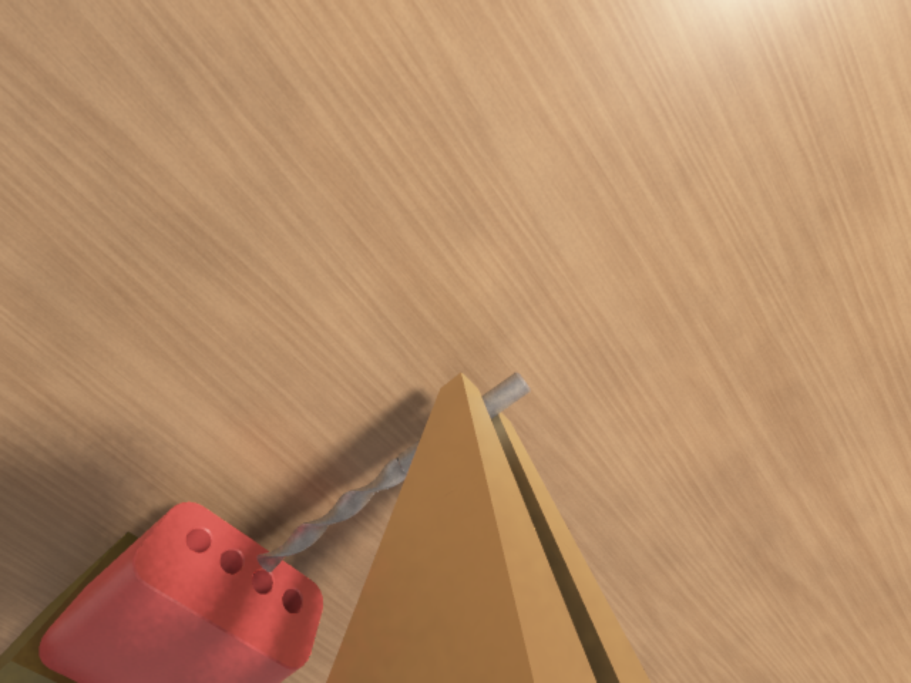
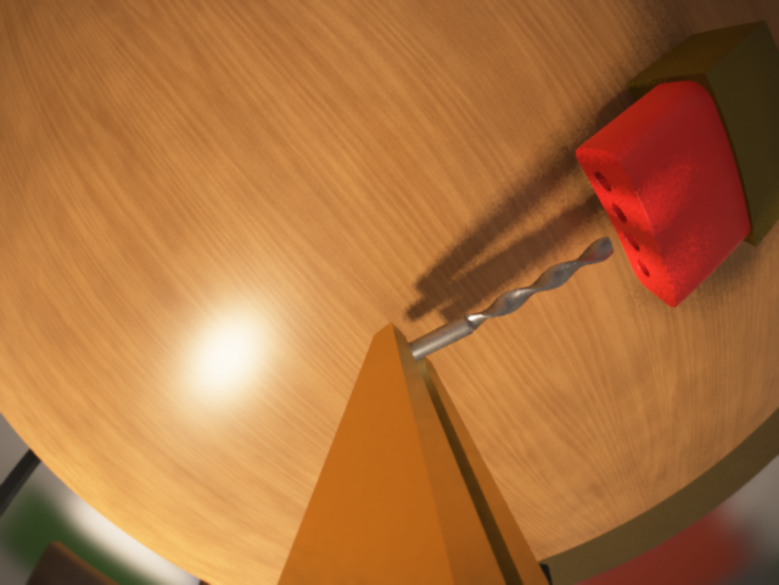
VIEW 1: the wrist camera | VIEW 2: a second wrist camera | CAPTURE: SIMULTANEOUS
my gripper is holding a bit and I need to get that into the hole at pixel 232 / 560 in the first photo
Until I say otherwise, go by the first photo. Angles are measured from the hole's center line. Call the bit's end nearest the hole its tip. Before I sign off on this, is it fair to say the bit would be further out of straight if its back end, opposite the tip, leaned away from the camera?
Yes

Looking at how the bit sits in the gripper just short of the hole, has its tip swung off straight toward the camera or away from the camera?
Its tip has swung 7° toward the camera.
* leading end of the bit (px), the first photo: (264, 563)
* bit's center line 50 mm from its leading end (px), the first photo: (422, 452)
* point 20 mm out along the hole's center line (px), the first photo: (284, 517)
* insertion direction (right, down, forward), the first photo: [-0.75, 0.64, 0.18]
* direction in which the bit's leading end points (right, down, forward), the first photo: [-0.81, 0.59, 0.08]
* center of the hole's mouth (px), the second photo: (631, 242)
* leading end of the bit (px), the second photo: (610, 244)
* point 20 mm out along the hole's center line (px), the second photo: (579, 284)
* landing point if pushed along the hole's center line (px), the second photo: (629, 228)
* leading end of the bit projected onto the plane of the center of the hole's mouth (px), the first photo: (245, 579)
